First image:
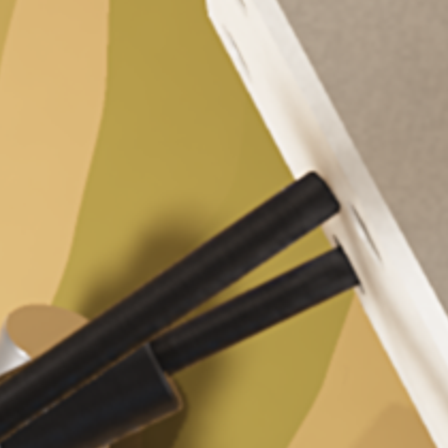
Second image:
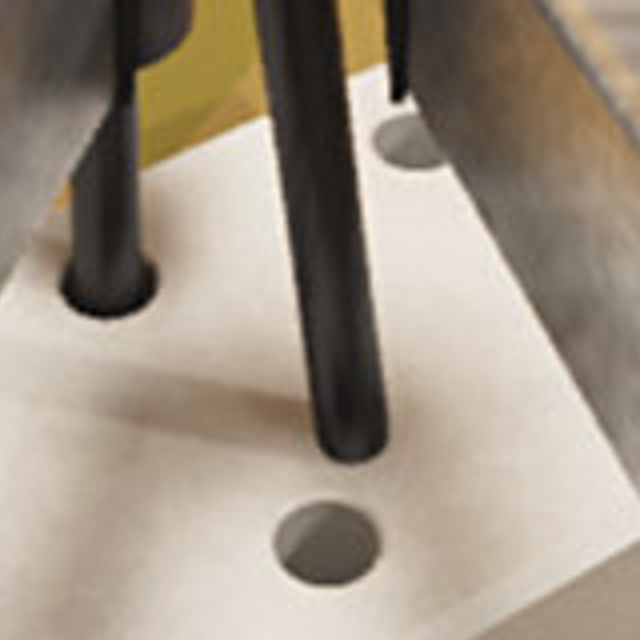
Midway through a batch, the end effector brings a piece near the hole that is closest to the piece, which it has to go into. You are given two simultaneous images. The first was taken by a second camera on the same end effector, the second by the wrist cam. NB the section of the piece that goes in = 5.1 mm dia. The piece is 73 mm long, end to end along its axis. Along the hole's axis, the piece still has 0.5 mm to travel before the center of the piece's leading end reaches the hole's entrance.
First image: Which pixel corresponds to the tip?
(327, 189)
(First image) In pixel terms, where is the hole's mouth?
(365, 235)
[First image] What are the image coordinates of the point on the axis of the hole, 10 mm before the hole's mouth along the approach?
(266, 284)
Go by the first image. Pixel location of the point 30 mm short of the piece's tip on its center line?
(75, 360)
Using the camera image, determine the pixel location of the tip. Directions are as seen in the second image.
(353, 436)
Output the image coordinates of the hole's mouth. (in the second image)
(326, 539)
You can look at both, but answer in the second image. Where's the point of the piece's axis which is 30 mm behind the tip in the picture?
(311, 120)
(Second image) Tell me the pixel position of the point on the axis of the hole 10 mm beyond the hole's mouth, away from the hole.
(328, 427)
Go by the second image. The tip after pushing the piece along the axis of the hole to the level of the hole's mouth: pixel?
(353, 441)
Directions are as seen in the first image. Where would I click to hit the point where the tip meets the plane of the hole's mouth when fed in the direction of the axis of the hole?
(332, 187)
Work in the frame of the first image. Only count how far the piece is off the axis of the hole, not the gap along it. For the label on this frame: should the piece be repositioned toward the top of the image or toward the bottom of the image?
Bottom
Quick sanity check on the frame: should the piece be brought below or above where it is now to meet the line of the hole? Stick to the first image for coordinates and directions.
Below
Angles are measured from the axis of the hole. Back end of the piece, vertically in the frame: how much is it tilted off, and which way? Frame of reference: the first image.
8°, down
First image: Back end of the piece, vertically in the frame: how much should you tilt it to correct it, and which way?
8°, up
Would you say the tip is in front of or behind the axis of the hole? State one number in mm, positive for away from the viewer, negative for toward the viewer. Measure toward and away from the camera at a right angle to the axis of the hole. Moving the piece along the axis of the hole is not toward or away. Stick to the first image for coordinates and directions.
+6.3
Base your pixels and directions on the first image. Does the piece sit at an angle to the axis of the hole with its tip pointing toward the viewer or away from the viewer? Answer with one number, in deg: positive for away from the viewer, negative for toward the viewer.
+2
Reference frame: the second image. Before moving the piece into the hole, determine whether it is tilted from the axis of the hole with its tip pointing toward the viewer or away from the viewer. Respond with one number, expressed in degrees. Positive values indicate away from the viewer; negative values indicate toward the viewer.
+6
